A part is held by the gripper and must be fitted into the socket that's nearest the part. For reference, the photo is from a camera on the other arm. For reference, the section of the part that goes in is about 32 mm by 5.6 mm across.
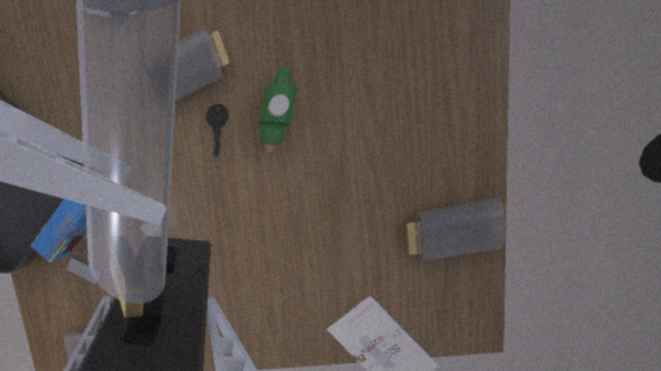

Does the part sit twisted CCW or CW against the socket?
It sits twisted 21° CCW.

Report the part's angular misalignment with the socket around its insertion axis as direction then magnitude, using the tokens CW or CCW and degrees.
CCW 21

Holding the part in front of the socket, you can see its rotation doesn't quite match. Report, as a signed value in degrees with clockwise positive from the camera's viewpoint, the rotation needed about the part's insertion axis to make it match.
+21 degrees

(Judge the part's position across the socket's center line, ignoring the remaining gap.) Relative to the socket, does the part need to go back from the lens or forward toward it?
Back from the lens, 2.1 mm.

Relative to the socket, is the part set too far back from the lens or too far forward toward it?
Too far forward toward the lens, 2.1 mm.

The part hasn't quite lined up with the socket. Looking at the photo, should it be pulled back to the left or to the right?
It should be pulled back to the right.

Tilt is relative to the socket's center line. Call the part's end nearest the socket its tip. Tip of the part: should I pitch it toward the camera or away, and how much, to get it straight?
Toward, 3°

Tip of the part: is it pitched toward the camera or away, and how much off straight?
Away, 3°

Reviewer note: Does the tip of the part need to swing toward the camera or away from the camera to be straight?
The tip needs to swing 3° toward the camera.
